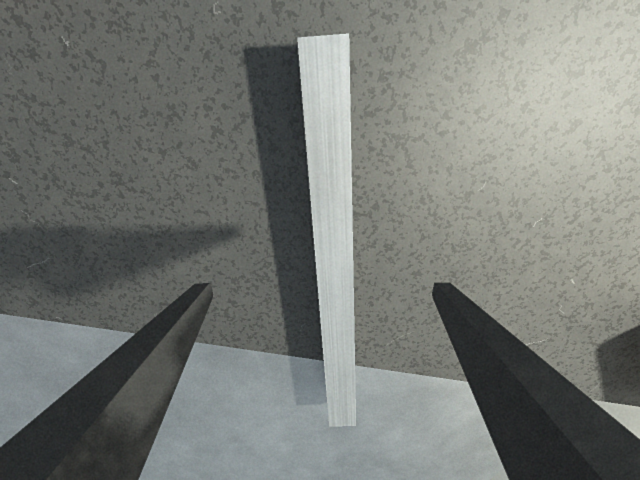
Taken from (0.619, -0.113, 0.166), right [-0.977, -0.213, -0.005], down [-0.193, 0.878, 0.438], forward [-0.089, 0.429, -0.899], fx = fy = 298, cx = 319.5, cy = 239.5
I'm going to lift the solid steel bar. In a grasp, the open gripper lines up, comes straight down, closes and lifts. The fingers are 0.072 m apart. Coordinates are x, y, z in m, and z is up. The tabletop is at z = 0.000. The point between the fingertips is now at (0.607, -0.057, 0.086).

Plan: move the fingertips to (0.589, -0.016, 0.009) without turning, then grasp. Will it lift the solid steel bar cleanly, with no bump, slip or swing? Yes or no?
Yes

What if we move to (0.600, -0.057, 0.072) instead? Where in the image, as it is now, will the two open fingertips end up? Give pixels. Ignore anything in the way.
(243, 270) and (437, 269)

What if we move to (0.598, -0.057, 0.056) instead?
(257, 251) and (429, 250)

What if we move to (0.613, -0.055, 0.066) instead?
(211, 260) and (397, 260)

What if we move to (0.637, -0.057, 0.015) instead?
(199, 201) and (334, 200)
